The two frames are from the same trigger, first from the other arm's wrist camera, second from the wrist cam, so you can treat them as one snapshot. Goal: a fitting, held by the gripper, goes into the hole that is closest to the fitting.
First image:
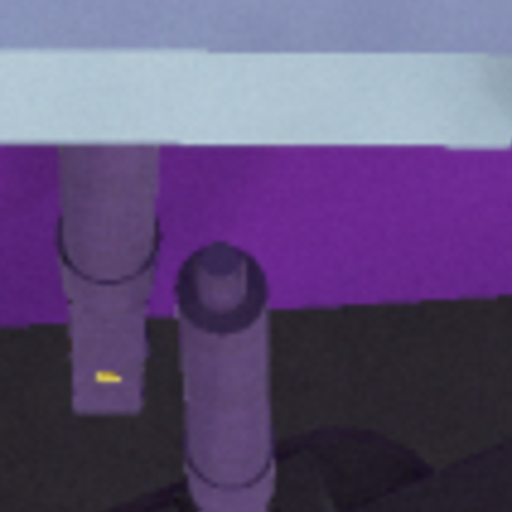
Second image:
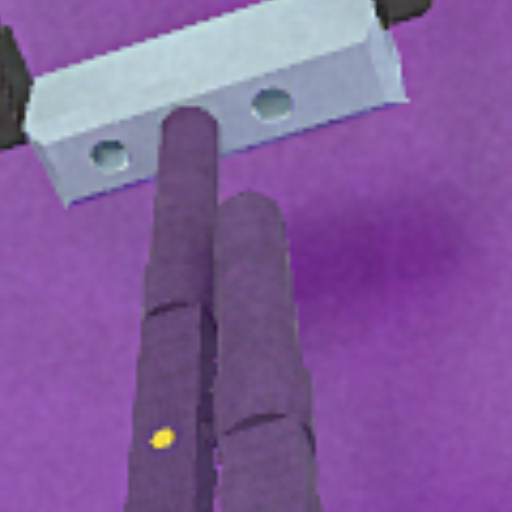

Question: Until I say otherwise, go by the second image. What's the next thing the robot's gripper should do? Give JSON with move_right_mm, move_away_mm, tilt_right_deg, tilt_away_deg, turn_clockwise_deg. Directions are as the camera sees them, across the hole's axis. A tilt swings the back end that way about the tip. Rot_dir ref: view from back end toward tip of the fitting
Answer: {"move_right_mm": 3.5, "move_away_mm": 3.1, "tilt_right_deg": -2, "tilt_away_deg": 7, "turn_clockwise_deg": 0}
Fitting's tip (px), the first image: [219, 259]
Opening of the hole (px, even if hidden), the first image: [266, 65]
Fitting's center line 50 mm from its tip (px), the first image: [231, 492]
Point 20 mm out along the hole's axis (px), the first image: [249, 177]
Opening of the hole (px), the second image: [272, 105]
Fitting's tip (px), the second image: [247, 203]
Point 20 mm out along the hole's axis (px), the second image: [275, 188]
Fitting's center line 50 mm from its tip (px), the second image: [268, 471]
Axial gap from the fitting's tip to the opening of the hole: 27.4 mm
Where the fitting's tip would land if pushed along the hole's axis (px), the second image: [246, 85]
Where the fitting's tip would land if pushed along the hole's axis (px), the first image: [238, 116]

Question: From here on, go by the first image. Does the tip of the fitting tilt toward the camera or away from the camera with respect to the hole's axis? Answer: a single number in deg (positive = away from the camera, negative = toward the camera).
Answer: 5

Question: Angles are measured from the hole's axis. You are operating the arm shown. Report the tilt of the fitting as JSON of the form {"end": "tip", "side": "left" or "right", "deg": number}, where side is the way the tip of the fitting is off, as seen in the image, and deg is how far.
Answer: {"end": "tip", "side": "left", "deg": 5}

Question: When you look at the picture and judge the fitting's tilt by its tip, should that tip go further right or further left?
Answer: The tip should go further right.
